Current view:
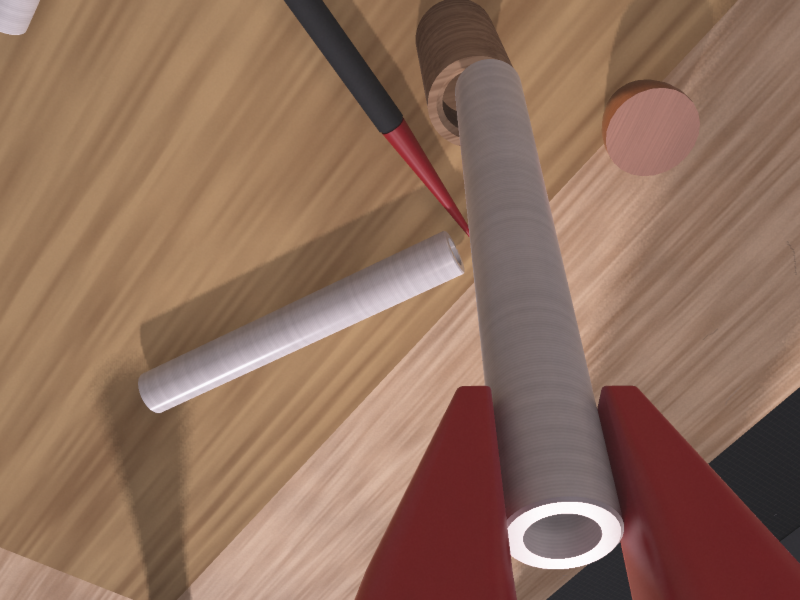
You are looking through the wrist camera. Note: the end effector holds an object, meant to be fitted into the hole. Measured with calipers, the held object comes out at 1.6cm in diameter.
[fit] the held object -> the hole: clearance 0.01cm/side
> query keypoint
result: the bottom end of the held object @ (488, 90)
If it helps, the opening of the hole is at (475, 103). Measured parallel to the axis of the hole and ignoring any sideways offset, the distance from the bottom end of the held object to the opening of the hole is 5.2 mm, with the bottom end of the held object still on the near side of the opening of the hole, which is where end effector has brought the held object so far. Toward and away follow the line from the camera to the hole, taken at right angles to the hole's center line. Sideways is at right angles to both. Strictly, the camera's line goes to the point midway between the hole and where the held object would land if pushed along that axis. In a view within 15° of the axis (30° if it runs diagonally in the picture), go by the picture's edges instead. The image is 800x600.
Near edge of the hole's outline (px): (465, 73)
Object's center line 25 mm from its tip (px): (497, 143)
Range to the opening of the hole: 21.8 cm
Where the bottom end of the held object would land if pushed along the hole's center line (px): (485, 82)
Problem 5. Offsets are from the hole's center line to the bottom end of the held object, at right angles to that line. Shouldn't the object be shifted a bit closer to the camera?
No
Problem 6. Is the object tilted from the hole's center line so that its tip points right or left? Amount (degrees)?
5 deg right
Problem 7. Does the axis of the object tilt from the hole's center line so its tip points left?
No
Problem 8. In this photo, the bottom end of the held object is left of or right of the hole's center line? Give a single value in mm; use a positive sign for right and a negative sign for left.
3.9
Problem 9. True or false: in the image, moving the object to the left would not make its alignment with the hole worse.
True
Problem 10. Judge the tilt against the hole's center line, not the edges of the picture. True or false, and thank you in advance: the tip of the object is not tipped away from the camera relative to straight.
True
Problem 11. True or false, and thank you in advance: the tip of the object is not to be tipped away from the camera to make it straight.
False
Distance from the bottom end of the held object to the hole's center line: 5.6 mm
